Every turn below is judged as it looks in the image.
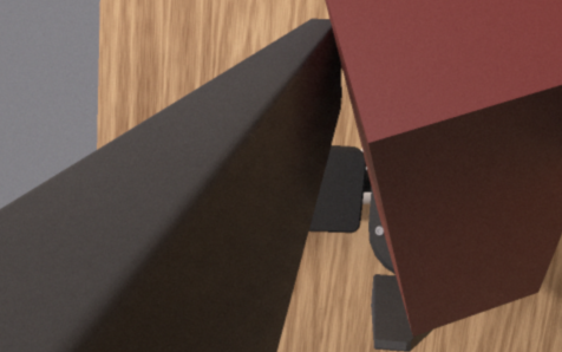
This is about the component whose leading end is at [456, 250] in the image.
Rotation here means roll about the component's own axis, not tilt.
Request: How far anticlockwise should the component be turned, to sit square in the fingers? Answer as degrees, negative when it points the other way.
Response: -19
